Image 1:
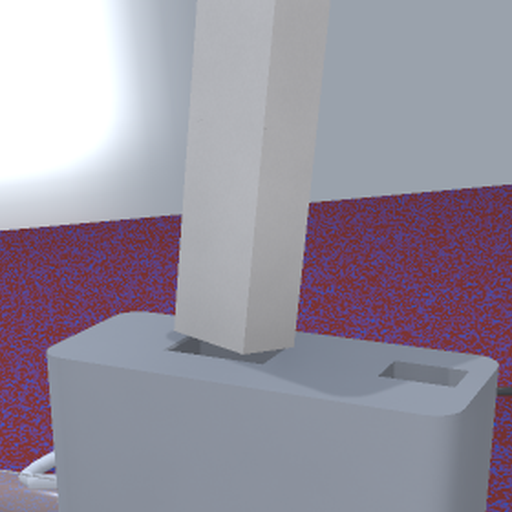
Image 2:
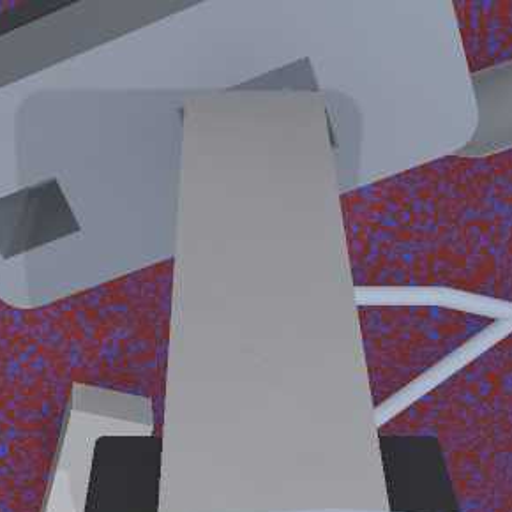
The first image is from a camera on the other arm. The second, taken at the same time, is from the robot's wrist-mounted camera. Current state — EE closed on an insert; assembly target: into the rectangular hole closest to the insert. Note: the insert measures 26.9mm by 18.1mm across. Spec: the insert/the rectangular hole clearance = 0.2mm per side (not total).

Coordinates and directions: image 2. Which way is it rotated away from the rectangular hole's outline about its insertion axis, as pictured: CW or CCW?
CW

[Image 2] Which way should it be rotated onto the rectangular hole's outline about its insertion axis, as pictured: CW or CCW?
CCW

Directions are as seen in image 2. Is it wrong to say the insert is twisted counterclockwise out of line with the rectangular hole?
Yes

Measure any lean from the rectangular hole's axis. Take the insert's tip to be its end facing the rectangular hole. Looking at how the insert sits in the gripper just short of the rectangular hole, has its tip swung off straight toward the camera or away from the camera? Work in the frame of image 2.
Its tip has swung 6.7° toward the camera.

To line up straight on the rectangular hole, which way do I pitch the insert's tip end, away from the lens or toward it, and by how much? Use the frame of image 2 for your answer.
Away from the lens, 6.7°

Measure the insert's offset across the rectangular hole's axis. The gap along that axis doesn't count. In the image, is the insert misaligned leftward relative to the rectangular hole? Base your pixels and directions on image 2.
Yes
